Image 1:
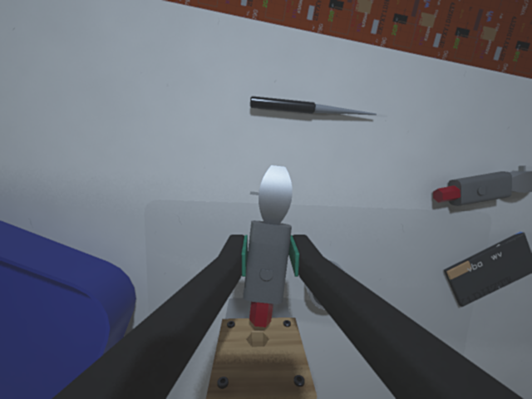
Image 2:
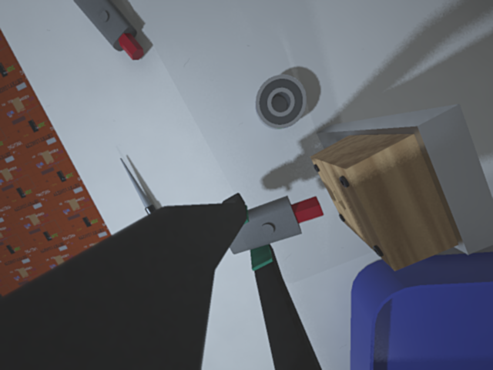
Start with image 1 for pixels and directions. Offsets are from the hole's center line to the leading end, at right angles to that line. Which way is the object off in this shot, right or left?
It's off to the right.

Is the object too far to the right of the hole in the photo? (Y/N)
Y

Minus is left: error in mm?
1.2 mm

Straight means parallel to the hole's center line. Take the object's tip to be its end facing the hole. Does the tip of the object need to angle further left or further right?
Further right

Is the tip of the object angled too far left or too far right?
Too far left

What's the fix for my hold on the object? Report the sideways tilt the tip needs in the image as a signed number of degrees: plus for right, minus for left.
6°

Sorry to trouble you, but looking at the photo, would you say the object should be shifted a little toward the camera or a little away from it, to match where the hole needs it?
toward

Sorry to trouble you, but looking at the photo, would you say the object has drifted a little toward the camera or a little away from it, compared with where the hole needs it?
away

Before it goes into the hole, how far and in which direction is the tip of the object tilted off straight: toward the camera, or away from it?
6° toward the camera

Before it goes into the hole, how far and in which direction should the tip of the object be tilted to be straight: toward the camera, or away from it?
6° away from the camera
